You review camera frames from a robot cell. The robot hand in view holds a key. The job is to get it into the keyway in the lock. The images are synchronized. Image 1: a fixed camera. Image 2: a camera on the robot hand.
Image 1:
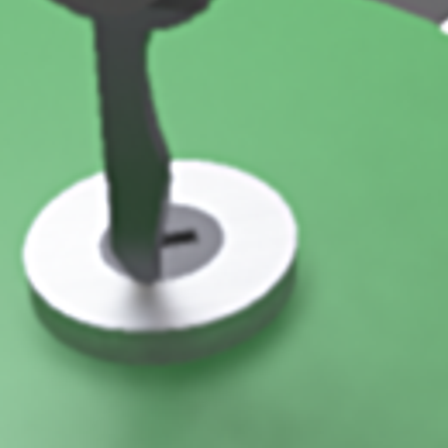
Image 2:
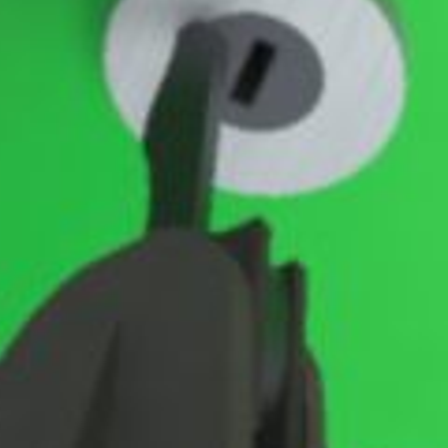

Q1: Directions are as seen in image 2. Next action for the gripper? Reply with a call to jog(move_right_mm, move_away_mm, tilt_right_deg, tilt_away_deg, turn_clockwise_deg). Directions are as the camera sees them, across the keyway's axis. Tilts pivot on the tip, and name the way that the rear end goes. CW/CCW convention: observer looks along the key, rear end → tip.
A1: jog(6.2, 2.9, -7, -1, -36)

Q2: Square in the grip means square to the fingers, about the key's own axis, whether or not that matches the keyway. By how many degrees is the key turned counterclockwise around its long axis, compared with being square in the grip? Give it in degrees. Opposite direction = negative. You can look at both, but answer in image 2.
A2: 0
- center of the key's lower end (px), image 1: [147, 279]
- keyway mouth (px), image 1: [161, 241]
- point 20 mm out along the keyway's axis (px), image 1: [151, 78]
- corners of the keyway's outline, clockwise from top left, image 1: [123, 240], [195, 228], [199, 242], [126, 254]
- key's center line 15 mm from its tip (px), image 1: [137, 145]
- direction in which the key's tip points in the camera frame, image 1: [0.00, 0.94, 0.34]
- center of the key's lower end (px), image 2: [193, 30]
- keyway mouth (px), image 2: [253, 72]
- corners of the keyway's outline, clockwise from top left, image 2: [255, 37], [280, 46], [251, 108], [227, 98]
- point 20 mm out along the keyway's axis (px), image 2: [210, 222]
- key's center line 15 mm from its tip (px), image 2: [177, 145]
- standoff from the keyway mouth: 1 mm
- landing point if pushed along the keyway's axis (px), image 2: [195, 26]
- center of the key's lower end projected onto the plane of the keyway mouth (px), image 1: [147, 284]
